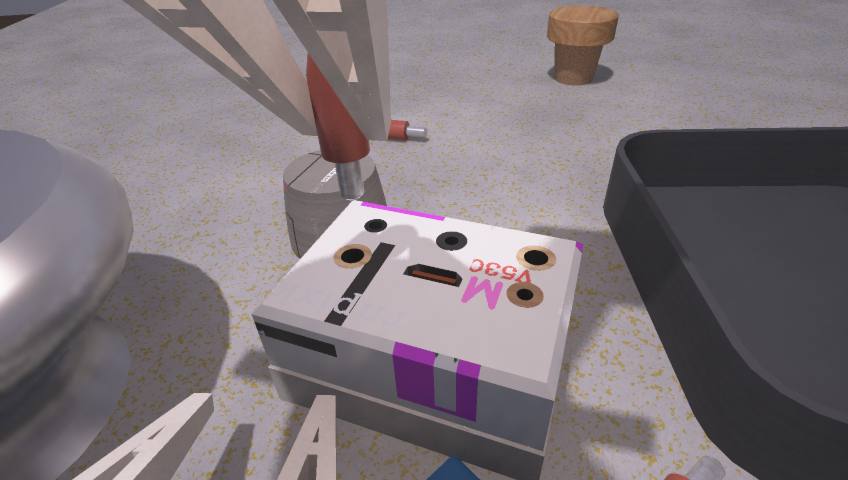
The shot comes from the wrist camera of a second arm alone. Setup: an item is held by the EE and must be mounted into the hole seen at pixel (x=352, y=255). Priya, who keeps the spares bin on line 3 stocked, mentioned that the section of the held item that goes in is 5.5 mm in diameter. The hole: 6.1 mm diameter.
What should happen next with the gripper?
Move the item 2 mm left and 5 mm away from the camera. Then guide it straight in.
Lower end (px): [352, 195]
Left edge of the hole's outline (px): [340, 257]
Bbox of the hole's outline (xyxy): [340, 248, 364, 263]
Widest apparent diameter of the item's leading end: 17 px
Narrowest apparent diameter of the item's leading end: 9 px
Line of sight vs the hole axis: 51°
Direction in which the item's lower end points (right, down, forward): [0.04, 0.79, 0.61]
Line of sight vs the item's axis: 59°
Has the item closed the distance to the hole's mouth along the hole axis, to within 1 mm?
No
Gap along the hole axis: 21 mm
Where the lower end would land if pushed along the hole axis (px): [363, 266]
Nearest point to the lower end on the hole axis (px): [341, 185]
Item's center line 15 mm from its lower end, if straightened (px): [343, 134]
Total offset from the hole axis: 6 mm
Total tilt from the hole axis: 0°
